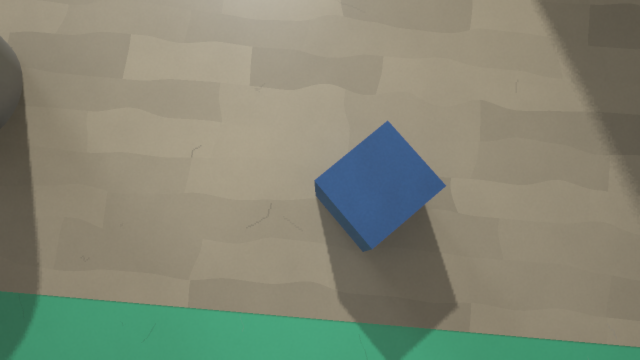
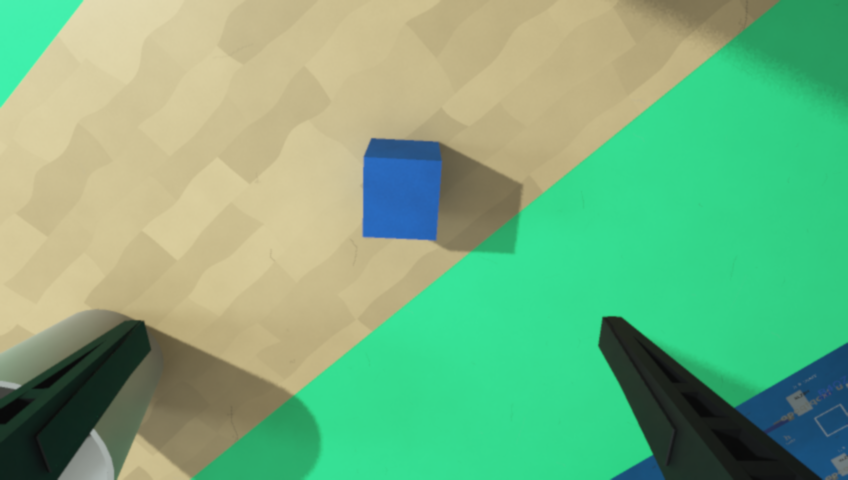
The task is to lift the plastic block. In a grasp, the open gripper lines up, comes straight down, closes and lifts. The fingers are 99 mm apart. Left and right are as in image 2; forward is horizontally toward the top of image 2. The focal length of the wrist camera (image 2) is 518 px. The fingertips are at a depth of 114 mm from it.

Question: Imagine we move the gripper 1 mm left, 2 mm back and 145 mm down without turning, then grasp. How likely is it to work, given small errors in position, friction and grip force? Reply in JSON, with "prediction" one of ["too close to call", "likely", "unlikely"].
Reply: {"prediction": "likely"}

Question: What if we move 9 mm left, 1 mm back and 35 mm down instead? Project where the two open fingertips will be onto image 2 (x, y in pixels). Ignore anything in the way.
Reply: (178, 268) and (528, 265)

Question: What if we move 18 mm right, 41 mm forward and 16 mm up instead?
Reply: (160, 173) and (778, 170)

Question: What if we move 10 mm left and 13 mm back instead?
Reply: (114, 385) and (547, 381)

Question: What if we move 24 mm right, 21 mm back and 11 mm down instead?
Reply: (280, 381) and (666, 377)

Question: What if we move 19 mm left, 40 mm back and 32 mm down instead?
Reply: (164, 387) and (487, 384)
